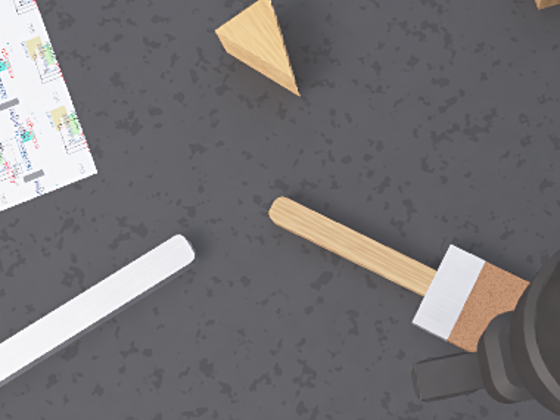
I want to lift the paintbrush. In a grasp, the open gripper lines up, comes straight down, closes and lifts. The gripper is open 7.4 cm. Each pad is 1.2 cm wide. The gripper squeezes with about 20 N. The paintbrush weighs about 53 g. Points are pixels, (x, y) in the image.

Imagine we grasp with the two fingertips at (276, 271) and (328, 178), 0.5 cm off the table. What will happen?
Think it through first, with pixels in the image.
Way in: clear.
The fingers overlap it by 0.7 cm from their tips.
Width at the pads: 1.8 cm
Once gripped, the pads press on it head-on.
Weight: about 53 g
Center of mass: (431, 284), 9.8 cm horizontally from the middle of where it's gripped
The pads can hold that.
Answer: It's held firmly, and lifts cleanly.
